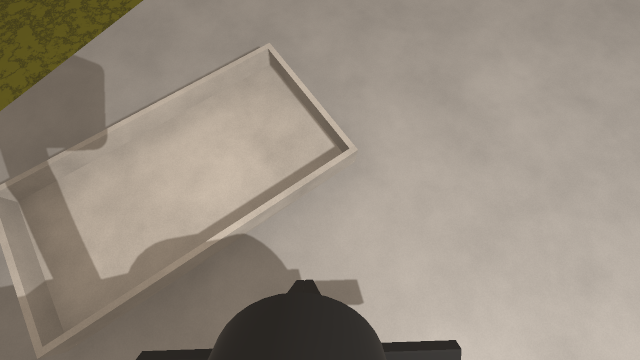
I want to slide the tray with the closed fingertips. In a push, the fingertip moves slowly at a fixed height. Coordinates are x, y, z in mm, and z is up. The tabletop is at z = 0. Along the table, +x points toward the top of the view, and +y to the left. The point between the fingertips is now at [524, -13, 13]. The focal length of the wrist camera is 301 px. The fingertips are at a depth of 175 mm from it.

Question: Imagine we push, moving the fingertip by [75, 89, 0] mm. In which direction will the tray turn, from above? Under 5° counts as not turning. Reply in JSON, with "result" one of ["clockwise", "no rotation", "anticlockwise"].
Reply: {"result": "no rotation"}

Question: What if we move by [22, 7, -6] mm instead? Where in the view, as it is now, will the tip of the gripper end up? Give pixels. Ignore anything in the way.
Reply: [294, 249]

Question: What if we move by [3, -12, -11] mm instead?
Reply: [325, 282]

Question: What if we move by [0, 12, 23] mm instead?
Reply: [279, 285]

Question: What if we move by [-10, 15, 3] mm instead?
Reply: [277, 305]

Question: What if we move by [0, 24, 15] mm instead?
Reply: [258, 285]
